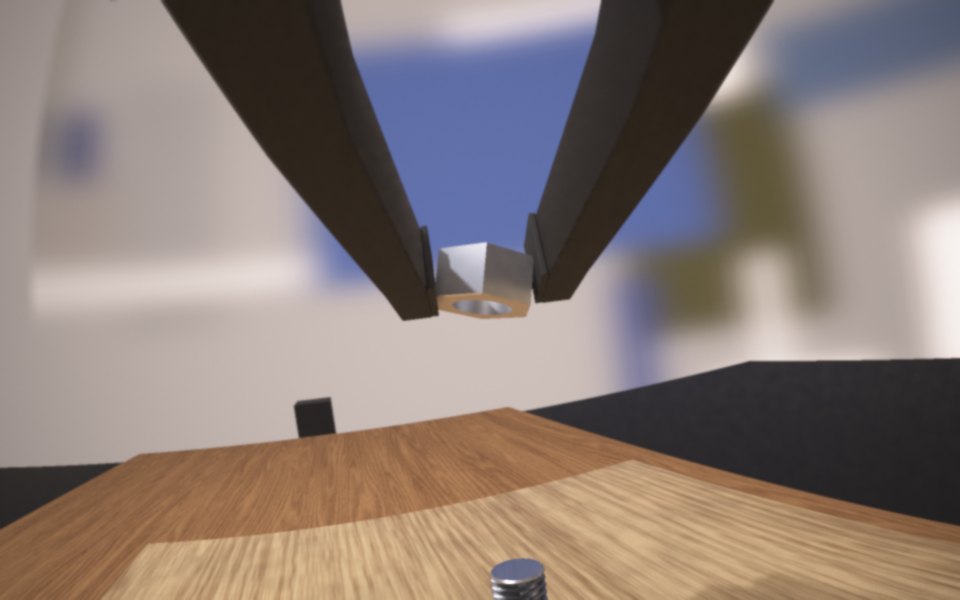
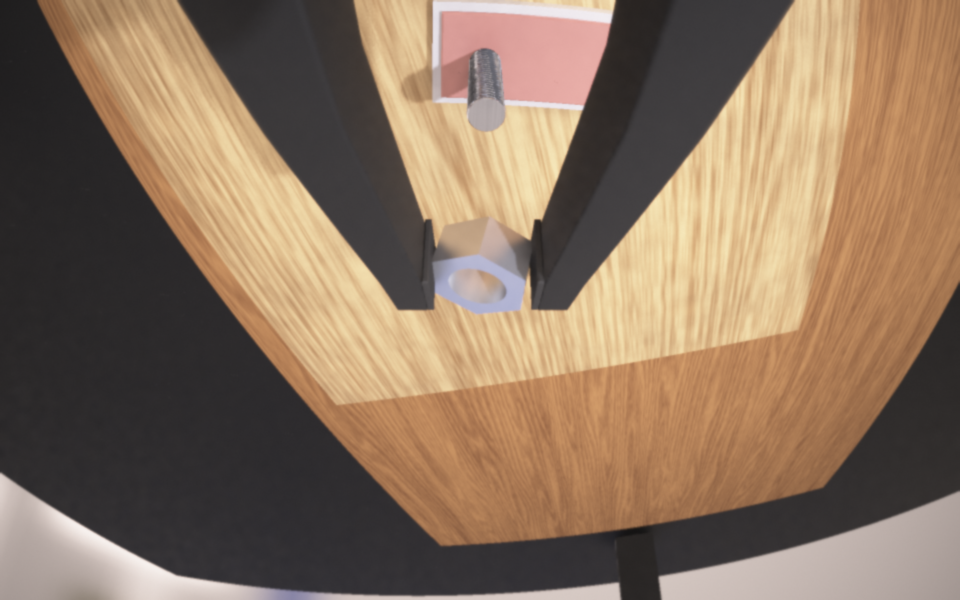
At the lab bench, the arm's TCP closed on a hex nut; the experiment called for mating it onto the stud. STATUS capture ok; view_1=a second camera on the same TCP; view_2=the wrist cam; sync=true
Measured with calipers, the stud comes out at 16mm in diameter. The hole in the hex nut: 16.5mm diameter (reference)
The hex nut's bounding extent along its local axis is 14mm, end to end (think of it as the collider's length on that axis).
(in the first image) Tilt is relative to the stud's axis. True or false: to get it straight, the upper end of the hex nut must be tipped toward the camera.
True

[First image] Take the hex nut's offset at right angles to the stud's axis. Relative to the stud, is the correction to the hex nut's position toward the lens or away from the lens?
Toward the lens

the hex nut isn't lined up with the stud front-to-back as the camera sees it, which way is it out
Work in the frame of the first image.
back, away from the camera

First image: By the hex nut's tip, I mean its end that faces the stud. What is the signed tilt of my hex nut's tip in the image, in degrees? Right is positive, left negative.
-12°

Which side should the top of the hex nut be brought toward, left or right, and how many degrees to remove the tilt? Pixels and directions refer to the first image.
Left, 12°
